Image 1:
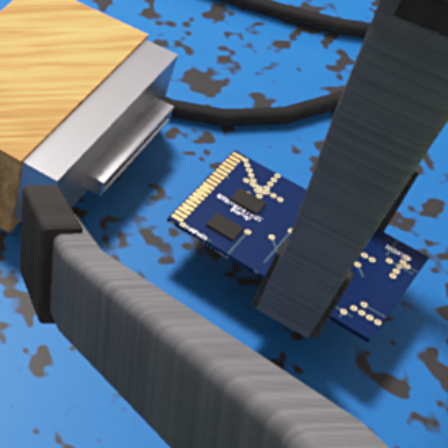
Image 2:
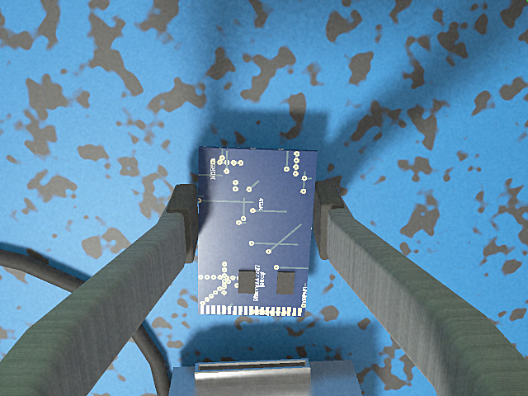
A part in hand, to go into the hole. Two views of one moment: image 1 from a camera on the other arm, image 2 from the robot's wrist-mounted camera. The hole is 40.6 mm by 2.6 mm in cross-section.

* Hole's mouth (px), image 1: (138,150)
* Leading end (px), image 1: (201,184)
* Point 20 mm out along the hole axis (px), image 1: (195,180)
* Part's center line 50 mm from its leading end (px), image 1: (353,271)
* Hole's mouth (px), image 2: (252,365)
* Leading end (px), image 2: (251,314)
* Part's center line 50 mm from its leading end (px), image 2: (256,188)
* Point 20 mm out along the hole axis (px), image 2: (251,320)
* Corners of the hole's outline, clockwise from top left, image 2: (199,365), (304,360), (305,365), (199,369)
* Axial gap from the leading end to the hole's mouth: 22.2 mm
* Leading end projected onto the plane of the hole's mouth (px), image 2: (253,364)
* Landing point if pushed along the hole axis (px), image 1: (138,151)
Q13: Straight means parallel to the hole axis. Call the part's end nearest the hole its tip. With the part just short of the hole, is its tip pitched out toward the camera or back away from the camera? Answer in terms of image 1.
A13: Back away from the camera
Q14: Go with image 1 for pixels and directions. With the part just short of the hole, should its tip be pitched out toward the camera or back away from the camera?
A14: Out toward the camera
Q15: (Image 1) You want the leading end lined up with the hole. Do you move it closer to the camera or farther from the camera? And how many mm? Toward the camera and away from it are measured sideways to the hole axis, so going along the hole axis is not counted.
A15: Closer, 0.1 mm
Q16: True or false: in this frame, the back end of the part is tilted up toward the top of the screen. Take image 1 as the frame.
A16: False
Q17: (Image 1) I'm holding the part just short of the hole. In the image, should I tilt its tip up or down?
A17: Down
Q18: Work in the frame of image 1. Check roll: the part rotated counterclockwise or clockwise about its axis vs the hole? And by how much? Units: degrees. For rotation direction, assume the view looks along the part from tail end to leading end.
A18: Clockwise, 1 degree
